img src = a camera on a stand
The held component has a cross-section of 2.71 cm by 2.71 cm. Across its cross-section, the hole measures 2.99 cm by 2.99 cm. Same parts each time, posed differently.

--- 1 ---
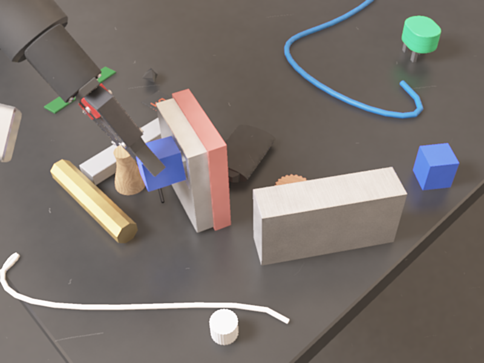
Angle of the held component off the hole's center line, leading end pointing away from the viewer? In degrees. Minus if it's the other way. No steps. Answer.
-2.7
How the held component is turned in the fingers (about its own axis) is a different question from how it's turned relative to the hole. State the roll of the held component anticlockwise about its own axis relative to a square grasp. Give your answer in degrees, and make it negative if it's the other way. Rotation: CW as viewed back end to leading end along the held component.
-28.9
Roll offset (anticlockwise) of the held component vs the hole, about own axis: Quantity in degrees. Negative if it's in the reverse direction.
9.2
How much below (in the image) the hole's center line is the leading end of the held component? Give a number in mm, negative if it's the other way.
-4.1

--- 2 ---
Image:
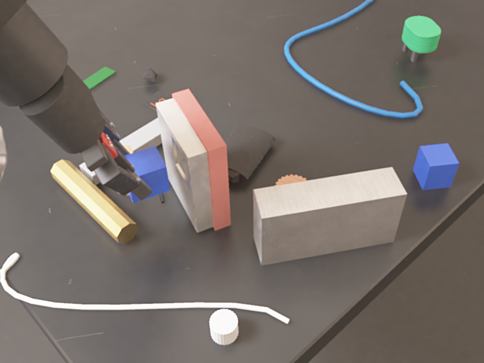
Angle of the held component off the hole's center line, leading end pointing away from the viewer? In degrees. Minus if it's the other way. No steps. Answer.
0.0
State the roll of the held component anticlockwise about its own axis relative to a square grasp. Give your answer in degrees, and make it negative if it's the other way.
0.0
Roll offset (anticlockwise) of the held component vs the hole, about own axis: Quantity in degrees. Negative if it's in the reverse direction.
0.0
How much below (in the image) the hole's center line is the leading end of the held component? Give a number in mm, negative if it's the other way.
0.0
